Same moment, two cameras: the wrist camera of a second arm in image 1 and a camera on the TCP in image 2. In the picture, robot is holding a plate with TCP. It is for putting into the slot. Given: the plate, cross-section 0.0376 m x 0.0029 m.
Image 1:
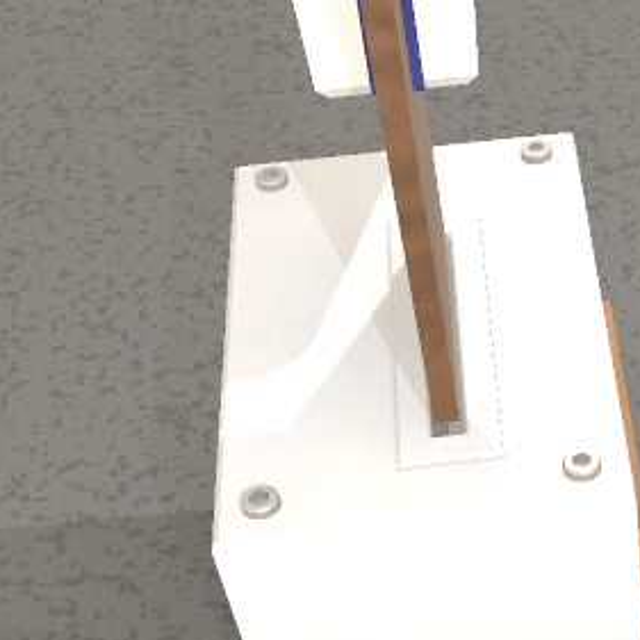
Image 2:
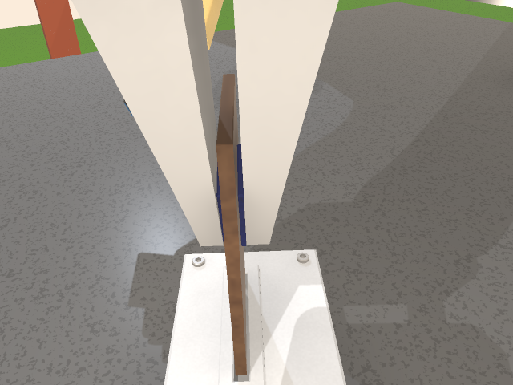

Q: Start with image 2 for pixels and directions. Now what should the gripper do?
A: It's lined up and straight, so guide it straight in.
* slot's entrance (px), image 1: [440, 327]
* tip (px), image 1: [439, 320]
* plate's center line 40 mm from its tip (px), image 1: [390, 18]
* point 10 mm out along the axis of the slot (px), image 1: [429, 261]
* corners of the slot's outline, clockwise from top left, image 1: [418, 234], [449, 231], [465, 432], [431, 435]
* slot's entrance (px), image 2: [241, 320]
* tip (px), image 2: [241, 317]
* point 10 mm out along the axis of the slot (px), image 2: [239, 296]
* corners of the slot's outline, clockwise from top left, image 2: [235, 273], [247, 273], [249, 380], [233, 380]
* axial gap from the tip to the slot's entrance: 1.1 mm
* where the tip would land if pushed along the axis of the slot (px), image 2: [241, 320]
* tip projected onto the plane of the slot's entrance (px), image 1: [440, 327]
